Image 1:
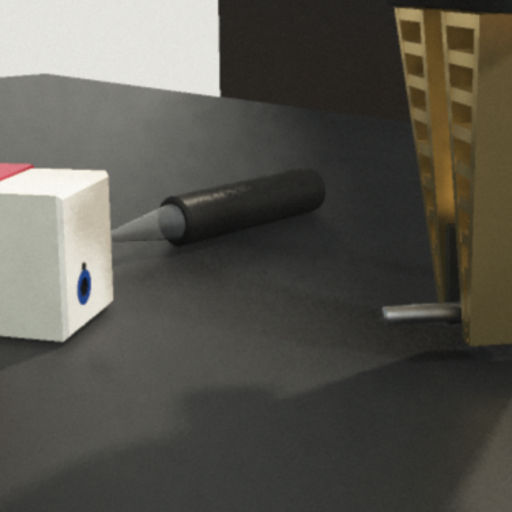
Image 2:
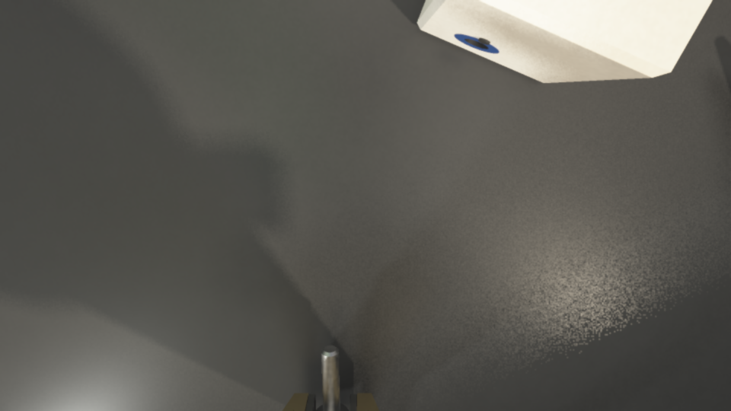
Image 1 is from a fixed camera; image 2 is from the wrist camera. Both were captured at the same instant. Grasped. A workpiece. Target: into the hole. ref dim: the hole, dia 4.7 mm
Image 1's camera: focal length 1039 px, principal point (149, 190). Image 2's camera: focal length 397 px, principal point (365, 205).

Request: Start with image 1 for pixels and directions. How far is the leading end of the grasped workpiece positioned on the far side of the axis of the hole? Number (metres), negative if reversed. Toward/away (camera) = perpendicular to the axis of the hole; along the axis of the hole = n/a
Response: -0.0021

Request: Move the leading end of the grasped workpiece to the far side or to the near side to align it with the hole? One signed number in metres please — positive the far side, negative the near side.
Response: 0.0021
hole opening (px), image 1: (84, 287)
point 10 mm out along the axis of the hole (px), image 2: (452, 97)

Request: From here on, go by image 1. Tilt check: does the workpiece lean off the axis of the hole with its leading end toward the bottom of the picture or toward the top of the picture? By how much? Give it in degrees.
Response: down, 8 degrees
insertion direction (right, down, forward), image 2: [0.37, -0.89, -0.26]
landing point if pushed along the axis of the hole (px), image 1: (80, 292)
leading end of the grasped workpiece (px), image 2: (330, 348)
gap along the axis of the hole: 0.0698 m
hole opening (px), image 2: (476, 43)
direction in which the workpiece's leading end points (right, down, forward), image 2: [0.00, -0.97, -0.25]
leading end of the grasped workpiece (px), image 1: (382, 316)
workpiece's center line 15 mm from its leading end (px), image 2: (331, 404)
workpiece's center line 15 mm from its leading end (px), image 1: (452, 311)

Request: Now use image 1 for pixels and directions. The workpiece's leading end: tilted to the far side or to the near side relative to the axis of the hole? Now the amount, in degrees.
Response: near side, 20 degrees

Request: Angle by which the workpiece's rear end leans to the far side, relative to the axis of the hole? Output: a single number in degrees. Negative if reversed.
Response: 20
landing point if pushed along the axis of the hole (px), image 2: (463, 38)
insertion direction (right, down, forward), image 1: [-0.94, -0.04, 0.33]
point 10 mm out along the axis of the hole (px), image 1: (123, 289)
